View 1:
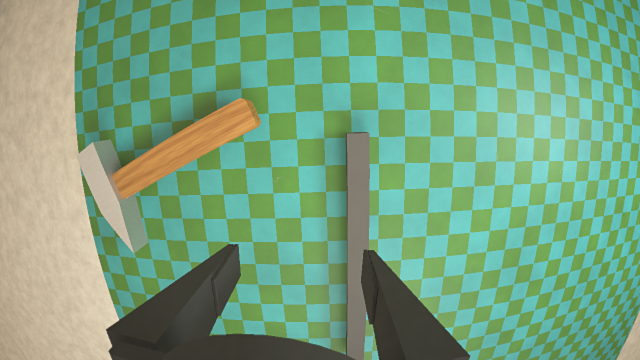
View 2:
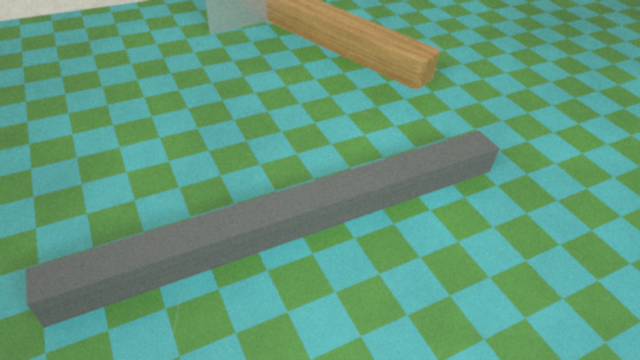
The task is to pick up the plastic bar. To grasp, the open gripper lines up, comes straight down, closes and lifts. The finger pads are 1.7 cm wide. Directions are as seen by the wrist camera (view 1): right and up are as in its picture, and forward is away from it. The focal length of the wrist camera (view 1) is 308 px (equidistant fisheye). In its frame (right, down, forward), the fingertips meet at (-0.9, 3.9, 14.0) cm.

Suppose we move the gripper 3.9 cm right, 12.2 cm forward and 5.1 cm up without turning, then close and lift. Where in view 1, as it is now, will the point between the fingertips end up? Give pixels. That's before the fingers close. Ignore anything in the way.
(354, 166)

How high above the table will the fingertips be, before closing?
1.3 cm

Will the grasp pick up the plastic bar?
Yes.
